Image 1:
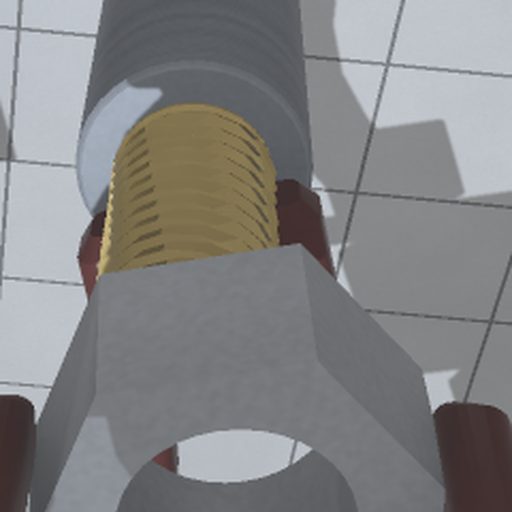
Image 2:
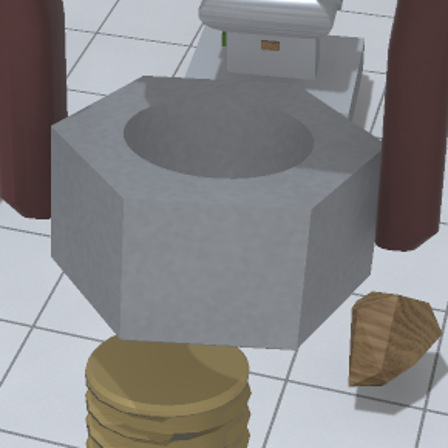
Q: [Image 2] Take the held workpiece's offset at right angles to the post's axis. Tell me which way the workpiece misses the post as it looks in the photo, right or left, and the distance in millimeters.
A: Right, 3.9 millimeters

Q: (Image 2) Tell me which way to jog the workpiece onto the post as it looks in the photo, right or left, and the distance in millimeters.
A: Left, 3.9 millimeters

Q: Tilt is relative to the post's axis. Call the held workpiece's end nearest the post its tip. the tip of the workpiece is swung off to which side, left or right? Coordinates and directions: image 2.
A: left

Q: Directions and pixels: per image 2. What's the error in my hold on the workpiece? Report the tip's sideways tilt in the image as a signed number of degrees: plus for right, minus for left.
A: -2°

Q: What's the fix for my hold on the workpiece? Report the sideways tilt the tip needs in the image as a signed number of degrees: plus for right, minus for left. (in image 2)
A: 2°

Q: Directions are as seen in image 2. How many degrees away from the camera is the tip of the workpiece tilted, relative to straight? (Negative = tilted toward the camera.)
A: 4°

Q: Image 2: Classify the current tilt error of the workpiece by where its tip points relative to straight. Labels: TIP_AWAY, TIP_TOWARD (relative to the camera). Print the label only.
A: TIP_AWAY

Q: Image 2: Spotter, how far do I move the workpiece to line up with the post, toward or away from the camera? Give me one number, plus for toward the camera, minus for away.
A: +2.1 mm
